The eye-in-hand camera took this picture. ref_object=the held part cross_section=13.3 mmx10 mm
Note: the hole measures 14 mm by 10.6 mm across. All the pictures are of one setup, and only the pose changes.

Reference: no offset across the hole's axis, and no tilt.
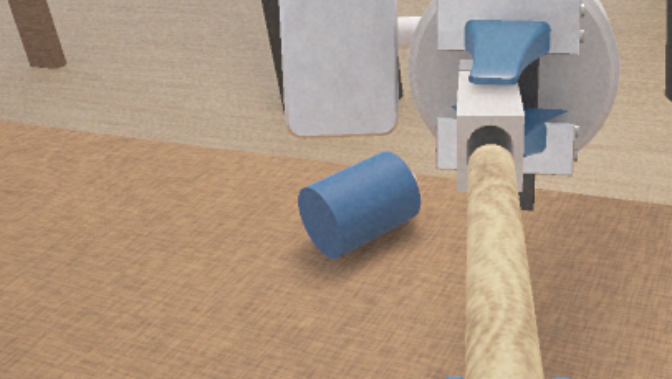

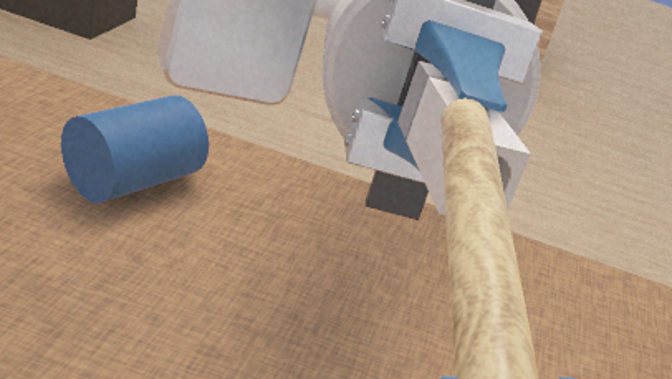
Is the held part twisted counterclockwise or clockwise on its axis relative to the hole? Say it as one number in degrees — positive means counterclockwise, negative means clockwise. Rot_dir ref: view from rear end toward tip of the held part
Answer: 38
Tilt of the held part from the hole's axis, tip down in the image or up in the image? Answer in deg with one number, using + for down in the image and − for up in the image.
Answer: -3
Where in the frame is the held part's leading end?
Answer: (466, 127)
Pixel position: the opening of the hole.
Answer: (484, 183)
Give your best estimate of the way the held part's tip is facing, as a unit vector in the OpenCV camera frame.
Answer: [-0.05, -0.45, 0.89]

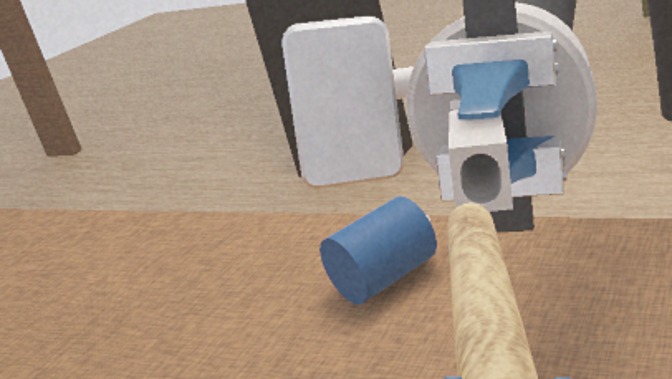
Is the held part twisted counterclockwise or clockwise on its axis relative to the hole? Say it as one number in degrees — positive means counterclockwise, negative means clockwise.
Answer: -6
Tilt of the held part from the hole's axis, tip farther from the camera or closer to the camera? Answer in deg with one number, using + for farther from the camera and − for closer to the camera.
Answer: 6
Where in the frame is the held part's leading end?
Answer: (470, 232)
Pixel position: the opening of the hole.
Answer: (481, 179)
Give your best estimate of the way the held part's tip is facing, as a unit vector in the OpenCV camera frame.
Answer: [-0.04, -0.16, 0.99]

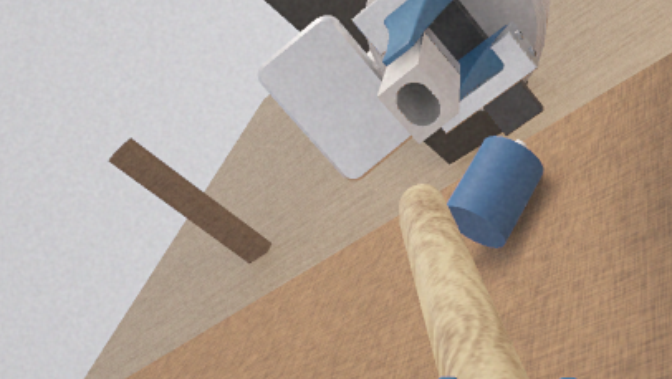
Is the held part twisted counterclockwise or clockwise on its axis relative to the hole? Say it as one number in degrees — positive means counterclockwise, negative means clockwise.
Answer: -39
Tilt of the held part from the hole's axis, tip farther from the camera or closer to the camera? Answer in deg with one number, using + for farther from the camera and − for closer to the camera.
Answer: 8
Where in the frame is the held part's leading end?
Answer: (422, 213)
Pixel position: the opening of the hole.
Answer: (418, 104)
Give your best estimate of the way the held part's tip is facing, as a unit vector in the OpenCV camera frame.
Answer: [-0.16, -0.22, 0.96]

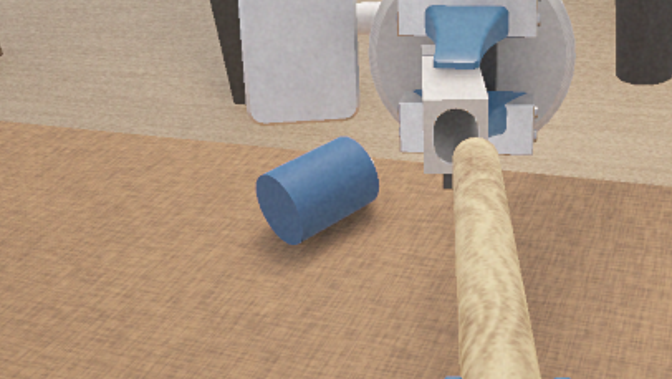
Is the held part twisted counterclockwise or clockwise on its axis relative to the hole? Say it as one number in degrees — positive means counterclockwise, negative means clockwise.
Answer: 0
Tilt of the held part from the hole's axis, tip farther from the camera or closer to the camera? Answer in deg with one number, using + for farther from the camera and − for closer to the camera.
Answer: 0
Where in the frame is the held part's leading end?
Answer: (475, 166)
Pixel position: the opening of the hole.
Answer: (455, 137)
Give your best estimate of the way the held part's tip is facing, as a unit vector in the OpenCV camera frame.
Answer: [-0.03, -0.34, 0.94]

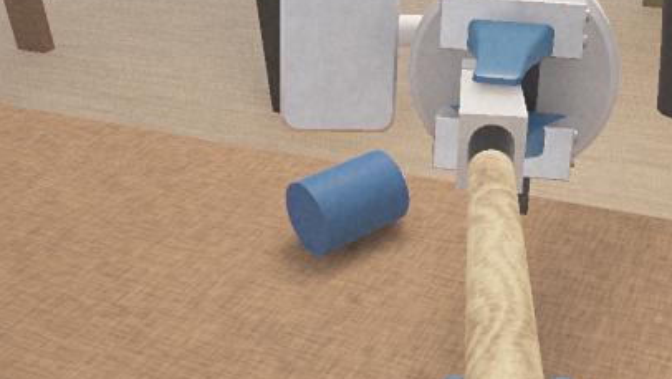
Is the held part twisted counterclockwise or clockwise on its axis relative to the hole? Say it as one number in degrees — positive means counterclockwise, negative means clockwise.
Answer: 3
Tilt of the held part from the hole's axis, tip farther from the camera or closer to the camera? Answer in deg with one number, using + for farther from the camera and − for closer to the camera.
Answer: 0
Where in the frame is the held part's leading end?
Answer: (490, 178)
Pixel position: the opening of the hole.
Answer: (491, 154)
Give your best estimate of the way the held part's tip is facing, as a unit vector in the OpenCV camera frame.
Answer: [0.01, -0.31, 0.95]

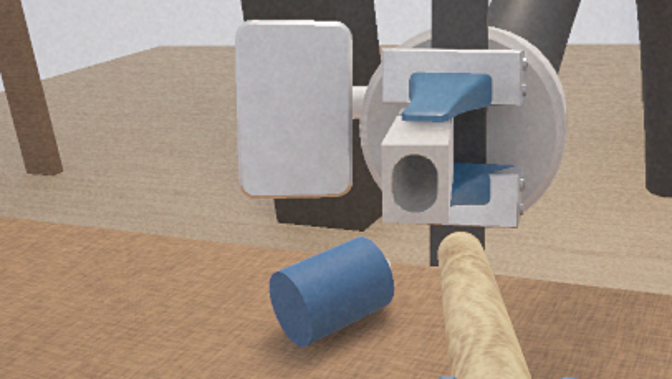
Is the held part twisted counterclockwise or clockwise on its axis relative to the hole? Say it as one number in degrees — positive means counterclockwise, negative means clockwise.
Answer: 26
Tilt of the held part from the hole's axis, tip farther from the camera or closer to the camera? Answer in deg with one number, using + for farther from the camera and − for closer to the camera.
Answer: 6
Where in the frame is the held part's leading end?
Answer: (463, 260)
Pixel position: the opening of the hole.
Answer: (415, 184)
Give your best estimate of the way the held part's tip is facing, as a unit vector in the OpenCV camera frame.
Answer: [-0.06, -0.08, 0.99]
